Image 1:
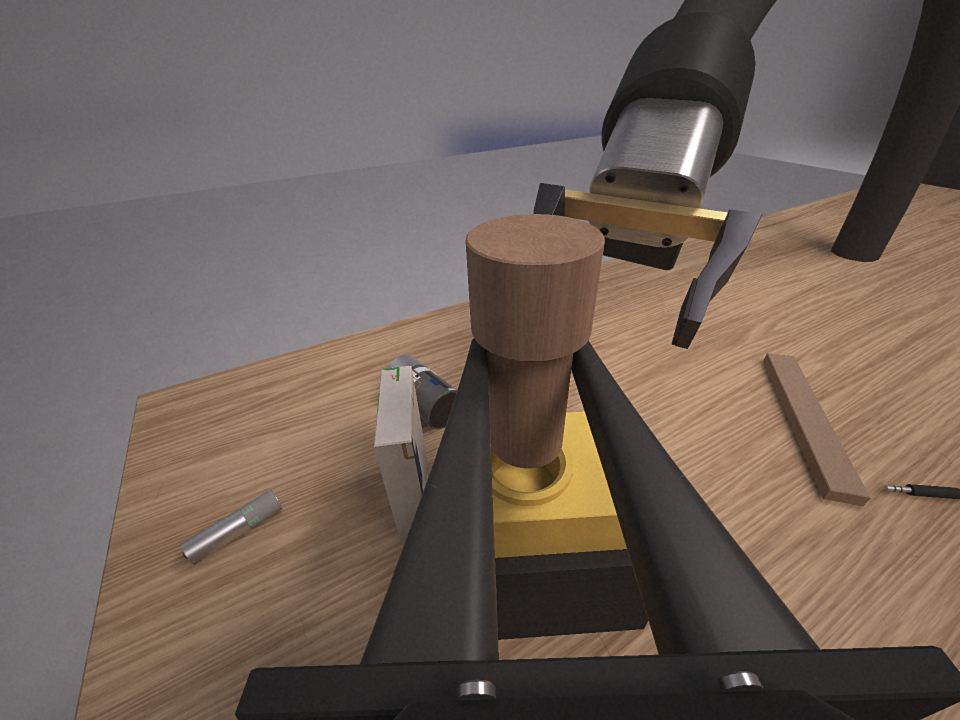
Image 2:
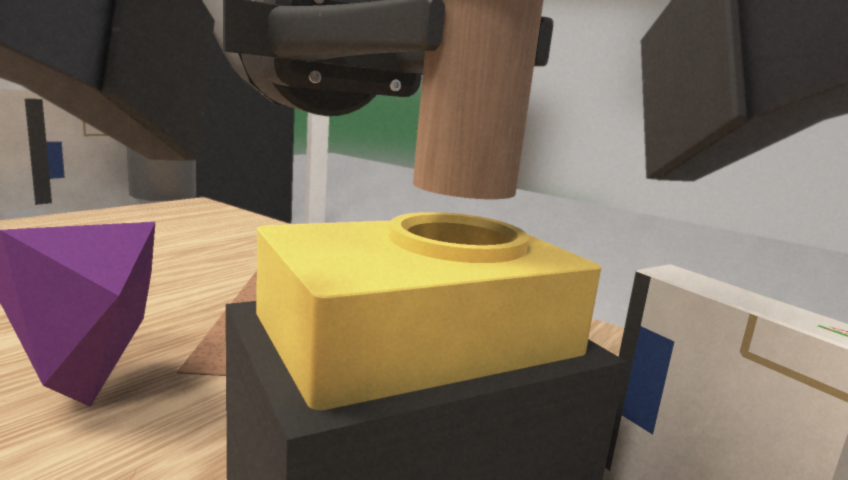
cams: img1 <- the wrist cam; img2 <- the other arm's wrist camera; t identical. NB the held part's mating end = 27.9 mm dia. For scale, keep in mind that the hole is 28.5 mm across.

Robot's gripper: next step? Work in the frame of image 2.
It's lined up and straight, so push it straight in.
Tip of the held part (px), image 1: [526, 439]
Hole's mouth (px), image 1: [525, 459]
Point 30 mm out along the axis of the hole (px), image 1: [527, 404]
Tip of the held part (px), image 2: [464, 188]
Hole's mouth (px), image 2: [459, 228]
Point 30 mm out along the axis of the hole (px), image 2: [471, 118]
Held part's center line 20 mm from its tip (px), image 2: [472, 113]
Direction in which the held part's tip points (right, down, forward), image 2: [-0.10, 0.96, 0.26]
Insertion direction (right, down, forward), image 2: [-0.09, 0.96, 0.26]
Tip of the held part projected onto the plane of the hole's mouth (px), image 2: [459, 228]
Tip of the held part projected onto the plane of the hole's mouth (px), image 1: [525, 458]
